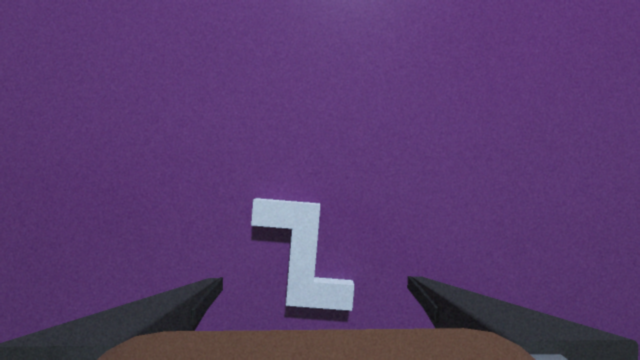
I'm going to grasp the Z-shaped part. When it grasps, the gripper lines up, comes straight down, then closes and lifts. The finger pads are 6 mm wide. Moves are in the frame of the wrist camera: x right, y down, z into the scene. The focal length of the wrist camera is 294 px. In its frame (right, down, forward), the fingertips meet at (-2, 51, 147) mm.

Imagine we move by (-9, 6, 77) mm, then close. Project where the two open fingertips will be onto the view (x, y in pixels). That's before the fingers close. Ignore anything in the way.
(245, 255) and (365, 255)

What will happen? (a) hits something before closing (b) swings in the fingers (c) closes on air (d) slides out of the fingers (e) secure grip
e

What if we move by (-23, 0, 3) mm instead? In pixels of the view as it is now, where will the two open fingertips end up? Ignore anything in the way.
(179, 281) and (360, 280)

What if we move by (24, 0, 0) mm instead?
(272, 283) and (455, 281)

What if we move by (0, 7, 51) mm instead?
(248, 267) and (384, 266)

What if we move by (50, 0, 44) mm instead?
(322, 259) and (462, 258)
